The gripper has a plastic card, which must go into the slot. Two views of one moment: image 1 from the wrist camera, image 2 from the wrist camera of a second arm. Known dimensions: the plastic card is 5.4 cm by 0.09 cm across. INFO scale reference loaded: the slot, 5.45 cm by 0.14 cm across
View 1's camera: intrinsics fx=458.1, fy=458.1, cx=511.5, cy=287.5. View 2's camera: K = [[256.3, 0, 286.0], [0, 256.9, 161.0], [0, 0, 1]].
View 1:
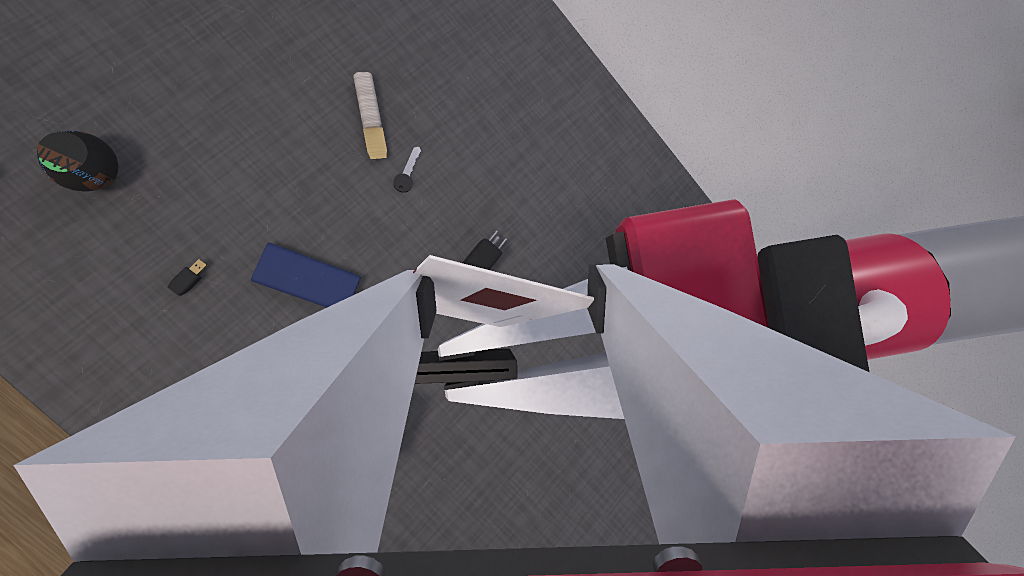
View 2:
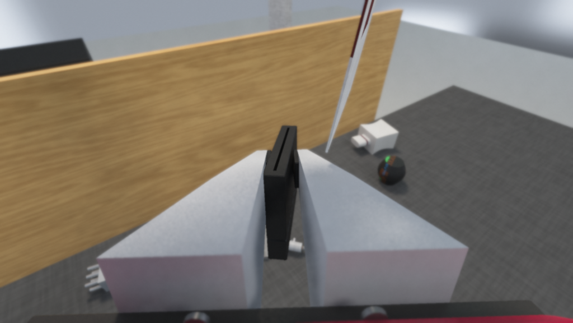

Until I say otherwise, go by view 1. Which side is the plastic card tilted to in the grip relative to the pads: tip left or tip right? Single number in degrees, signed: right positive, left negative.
-23
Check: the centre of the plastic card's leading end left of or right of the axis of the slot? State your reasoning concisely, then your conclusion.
Tip at (445, 314), slot at (451, 372)
Gap along the axis ≈ 15.3 mm
Pushed straight in, it lands at (447, 313)
Its miss has a component of 4.6 px left
Scale that way ≈ 2.1 px/mm
Offset = 4.6 / 2.1 = 2.2 mm
=> left
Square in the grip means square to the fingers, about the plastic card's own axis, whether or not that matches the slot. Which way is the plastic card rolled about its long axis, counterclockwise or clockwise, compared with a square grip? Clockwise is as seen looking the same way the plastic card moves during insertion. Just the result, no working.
clockwise
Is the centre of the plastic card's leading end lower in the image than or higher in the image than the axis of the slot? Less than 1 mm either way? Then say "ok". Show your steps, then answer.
Tip at (445, 314), slot at (451, 372)
Gap along the axis ≈ 15.3 mm
Pushed straight in, it lands at (447, 313)
Its miss has a component of 59.0 px up in the image
Scale that way ≈ 2.09 px/mm
Offset = 59.0 / 2.09 = 28.2 mm
=> higher
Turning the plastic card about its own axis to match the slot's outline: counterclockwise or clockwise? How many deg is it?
counterclockwise, 13 degrees
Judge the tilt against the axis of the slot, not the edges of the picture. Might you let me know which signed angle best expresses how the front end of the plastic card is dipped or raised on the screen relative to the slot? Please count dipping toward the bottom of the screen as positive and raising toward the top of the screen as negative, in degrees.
+8°
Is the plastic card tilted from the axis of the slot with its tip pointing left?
yes
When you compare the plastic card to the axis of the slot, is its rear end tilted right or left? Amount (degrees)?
right, 19 degrees
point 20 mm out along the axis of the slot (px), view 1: (449, 379)
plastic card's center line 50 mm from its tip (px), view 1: (482, 298)
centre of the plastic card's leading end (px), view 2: (339, 117)
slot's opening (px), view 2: (282, 145)
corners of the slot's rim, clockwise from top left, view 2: (287, 127), (289, 128), (276, 169), (273, 169)
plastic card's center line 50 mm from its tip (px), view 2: (372, 1)
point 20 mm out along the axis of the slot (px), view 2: (281, 107)
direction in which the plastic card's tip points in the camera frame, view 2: [-0.07, 0.68, 0.73]
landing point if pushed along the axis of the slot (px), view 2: (337, 145)
